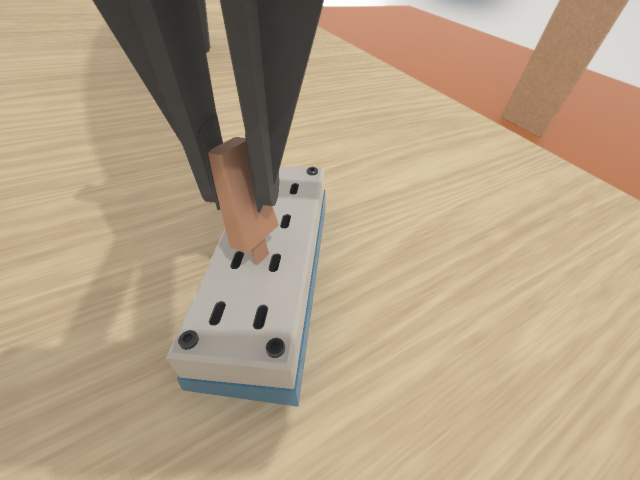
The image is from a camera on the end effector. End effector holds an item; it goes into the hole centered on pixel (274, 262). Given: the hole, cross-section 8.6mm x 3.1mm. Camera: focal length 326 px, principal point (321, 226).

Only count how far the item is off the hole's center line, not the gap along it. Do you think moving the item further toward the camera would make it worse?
No
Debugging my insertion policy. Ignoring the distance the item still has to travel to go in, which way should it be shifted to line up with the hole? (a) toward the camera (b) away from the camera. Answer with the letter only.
a
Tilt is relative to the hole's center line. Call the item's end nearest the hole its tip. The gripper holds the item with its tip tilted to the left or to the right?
The tip is tilted to the right.
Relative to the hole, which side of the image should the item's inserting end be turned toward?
Left
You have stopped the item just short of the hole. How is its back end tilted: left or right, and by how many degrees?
Left, 4°
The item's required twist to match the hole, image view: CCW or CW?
CCW
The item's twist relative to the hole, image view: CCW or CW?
CW
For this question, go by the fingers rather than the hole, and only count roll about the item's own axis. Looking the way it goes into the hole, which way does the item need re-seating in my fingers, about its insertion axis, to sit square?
Counterclockwise
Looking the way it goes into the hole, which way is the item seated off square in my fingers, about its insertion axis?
Clockwise
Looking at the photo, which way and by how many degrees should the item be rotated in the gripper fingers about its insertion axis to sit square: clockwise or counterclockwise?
counterclockwise, 27°
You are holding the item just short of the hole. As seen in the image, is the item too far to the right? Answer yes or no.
No
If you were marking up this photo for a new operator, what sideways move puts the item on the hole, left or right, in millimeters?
Right, 4.5 mm
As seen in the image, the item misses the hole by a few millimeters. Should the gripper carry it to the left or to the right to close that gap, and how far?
To the right, 4.5 mm
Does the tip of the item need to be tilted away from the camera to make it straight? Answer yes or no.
yes
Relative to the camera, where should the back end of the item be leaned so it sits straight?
Toward the camera
